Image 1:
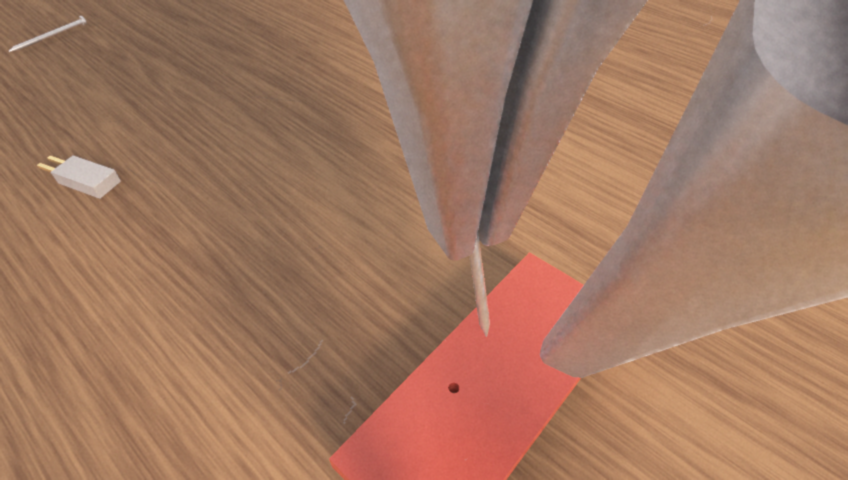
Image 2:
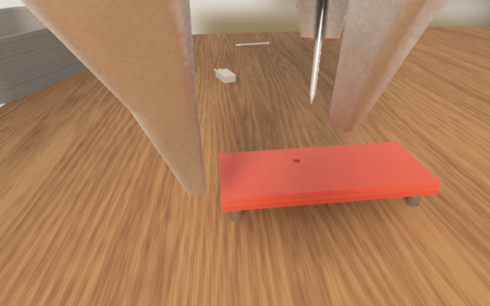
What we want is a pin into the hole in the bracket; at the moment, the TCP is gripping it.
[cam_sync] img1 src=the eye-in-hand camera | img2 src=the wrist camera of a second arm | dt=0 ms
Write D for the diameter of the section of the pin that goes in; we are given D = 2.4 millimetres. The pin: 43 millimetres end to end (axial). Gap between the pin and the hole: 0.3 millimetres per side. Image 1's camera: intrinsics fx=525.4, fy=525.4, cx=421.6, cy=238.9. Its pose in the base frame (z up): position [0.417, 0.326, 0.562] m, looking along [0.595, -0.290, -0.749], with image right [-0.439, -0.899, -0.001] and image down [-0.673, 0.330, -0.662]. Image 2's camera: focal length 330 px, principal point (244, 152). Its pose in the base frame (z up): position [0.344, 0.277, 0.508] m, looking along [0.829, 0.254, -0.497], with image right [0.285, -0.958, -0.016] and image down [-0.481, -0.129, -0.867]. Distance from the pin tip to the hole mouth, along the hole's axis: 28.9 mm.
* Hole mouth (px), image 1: (454, 387)
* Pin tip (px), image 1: (486, 336)
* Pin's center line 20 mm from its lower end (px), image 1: (475, 260)
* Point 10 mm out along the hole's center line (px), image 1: (455, 370)
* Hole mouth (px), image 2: (296, 160)
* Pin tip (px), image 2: (311, 103)
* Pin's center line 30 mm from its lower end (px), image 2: (321, 22)
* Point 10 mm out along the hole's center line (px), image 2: (298, 140)
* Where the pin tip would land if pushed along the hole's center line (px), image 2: (305, 166)
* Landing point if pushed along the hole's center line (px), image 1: (476, 393)

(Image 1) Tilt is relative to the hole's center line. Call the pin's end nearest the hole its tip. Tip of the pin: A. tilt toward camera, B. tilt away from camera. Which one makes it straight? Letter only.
B

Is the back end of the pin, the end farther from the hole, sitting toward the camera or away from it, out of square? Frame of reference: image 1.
Away from it

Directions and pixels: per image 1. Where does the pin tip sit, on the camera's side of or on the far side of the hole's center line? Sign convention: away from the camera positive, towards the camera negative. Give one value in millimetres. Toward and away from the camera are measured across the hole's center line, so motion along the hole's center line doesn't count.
-1

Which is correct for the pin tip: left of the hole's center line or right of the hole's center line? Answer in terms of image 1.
Right

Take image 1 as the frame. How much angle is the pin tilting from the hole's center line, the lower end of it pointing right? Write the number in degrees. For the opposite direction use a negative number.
13

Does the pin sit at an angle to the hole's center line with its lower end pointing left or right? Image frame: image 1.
Right
